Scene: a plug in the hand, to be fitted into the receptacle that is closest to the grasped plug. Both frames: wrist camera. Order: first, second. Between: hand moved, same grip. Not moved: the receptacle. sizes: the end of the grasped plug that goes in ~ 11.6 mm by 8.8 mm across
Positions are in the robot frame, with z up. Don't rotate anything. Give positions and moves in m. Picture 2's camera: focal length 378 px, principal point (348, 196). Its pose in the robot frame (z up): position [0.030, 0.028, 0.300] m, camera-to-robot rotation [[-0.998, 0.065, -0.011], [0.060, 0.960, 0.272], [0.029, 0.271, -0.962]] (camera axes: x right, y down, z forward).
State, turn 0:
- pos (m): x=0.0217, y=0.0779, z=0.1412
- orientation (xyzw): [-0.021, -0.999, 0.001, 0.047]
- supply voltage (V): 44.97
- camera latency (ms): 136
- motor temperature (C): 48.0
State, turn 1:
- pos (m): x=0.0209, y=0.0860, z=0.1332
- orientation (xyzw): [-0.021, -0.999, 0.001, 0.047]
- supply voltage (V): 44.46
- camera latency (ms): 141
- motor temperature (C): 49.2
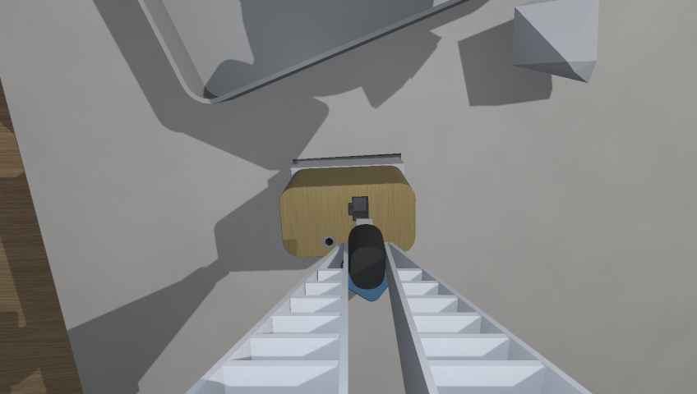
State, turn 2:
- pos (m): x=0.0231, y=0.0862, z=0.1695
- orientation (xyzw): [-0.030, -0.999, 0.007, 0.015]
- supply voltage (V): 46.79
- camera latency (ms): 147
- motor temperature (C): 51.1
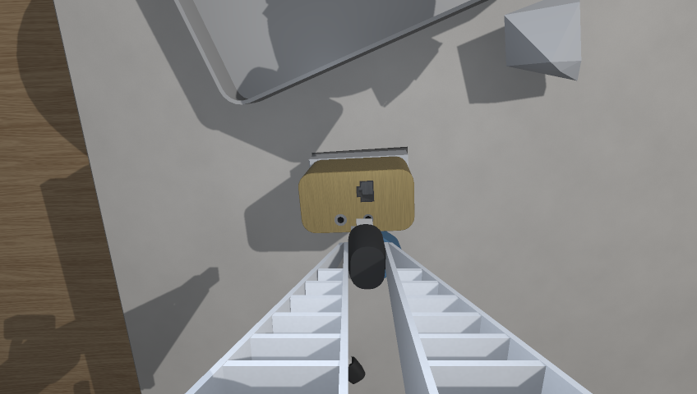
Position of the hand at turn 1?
x=0.0209, y=0.0860, z=0.1332
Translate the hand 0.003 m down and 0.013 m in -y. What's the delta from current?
x=0.0000, y=-0.0130, z=-0.0030
